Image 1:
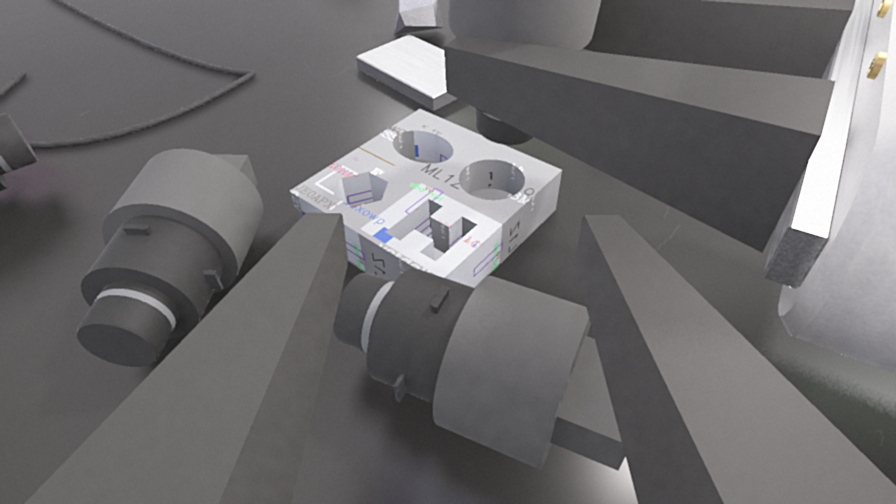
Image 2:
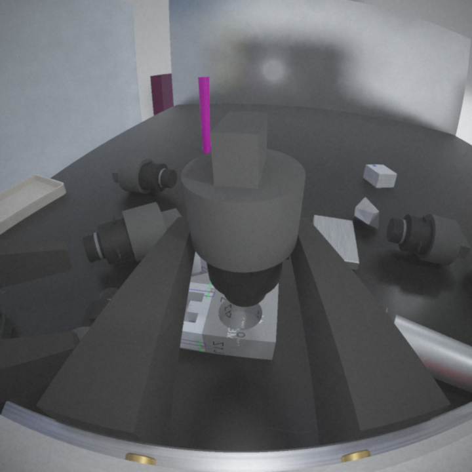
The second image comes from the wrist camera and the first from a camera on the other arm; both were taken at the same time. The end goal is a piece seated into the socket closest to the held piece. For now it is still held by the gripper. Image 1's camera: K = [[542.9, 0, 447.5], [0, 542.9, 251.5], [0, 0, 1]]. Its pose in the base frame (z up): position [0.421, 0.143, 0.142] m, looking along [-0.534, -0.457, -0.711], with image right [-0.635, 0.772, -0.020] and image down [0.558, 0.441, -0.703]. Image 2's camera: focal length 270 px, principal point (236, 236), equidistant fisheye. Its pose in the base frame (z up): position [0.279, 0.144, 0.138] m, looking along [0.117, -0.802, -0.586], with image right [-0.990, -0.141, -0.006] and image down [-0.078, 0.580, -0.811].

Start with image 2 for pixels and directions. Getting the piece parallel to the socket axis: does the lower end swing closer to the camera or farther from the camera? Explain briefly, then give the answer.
If it were straight, the piece would be seen about 43° from end-on
It's seen about 38° from end-on
Its rear end leans 43 - 38 = 5° closer to the camera, so its lower end points farther from the camera
Answer: Closer
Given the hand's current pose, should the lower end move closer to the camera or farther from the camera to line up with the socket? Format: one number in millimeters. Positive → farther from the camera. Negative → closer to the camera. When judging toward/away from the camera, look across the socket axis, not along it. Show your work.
Image 2: lower end at (245, 290), socket at (240, 312)
Image 1: lower end at (506, 126), socket at (491, 178)
Let g be the gap along the axis, d the offset away from image 2's camera, and s the offset to the right in image 2
s ≈ 2.2 mm
In image 2 it looks 10.7 mm out along the axis: 0.62 g + 0.79 d - 0.01 s = 10.7
In image 1 it looks 4.1 mm across the axis (right is positive): -0.88 d + 0.47 s = 4.1
Solving: g = 21.7 mm, d = -3.5 mm
Answer: 3.5
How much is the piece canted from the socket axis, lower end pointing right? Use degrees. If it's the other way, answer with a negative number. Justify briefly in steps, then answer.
Lower end at (245, 290)
50 mm back along its center line: (243, 201)
If it were straight, that would be at (247, 196)
The difference has a component of 3.3 px left
At about 2.75 px/mm, that's 3.3 / 2.75 = 1.2 mm
Its rear end leans asin(1.2 / 50) = 1° that way, so its lower end points right
Answer: 1
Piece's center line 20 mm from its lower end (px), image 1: (513, 72)
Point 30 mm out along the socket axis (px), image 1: (495, 105)
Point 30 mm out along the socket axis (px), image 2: (240, 273)
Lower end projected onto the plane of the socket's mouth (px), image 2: (244, 317)
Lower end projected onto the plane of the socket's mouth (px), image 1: (503, 178)
